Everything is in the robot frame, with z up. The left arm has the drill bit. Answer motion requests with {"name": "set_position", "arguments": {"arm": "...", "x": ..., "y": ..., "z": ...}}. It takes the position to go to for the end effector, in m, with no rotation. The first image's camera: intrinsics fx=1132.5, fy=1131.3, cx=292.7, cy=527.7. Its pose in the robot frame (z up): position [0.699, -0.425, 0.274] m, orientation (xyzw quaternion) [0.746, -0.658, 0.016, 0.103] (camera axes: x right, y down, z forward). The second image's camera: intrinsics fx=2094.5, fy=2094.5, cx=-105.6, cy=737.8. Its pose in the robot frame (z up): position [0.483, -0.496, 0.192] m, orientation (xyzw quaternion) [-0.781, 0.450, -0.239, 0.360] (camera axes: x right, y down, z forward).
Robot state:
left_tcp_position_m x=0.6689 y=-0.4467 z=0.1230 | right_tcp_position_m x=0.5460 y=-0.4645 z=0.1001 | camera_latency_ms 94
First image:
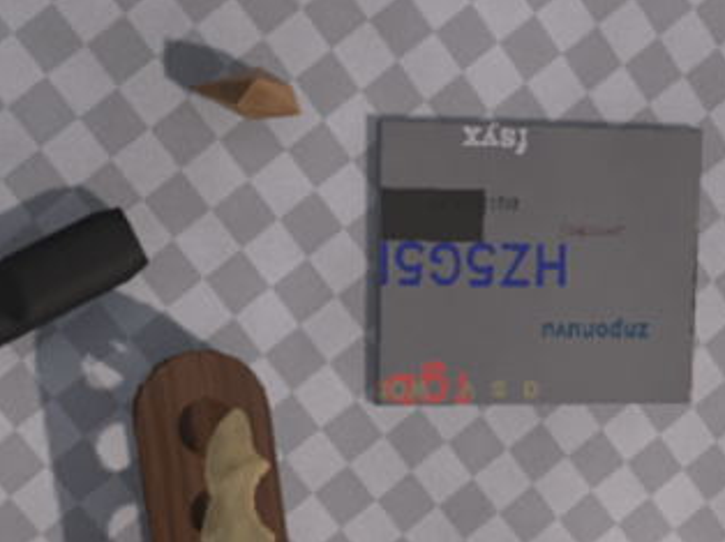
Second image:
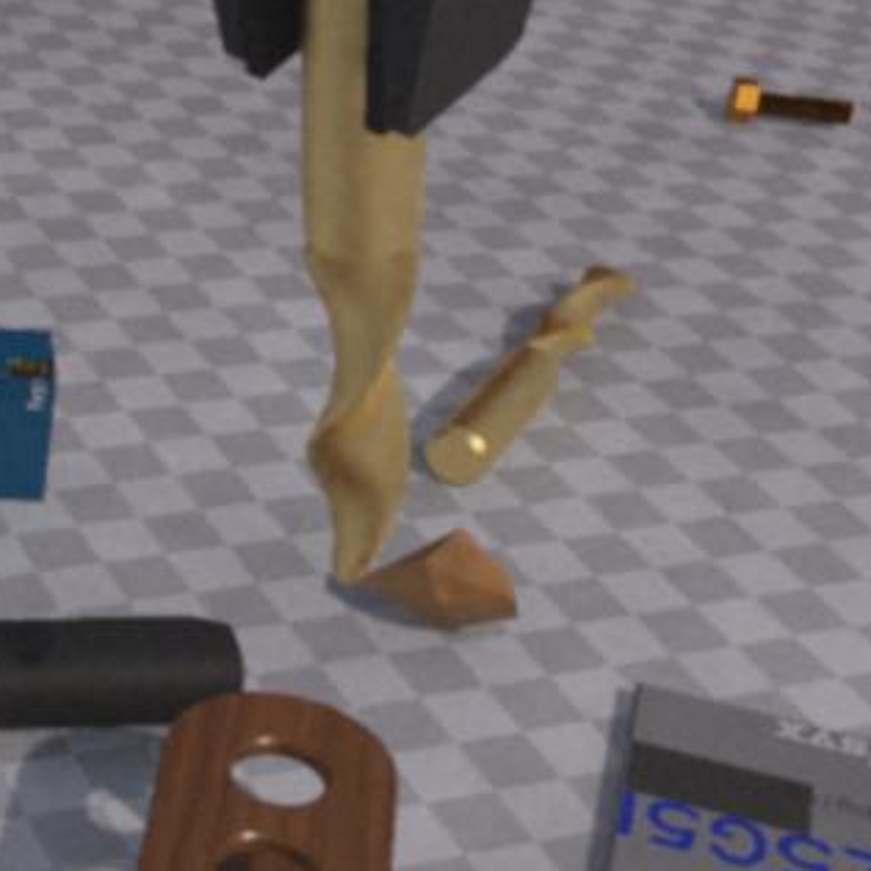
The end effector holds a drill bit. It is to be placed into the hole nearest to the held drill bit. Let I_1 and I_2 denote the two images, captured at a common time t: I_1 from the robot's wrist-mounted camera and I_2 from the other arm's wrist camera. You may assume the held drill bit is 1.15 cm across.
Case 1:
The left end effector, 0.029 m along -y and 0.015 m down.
{"name": "set_position", "arguments": {"arm": "left", "x": 0.6689, "y": -0.4757, "z": 0.1080}}
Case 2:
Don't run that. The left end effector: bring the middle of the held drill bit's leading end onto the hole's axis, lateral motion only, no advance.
{"name": "set_position", "arguments": {"arm": "left", "x": 0.6687, "y": -0.4436, "z": 0.1230}}
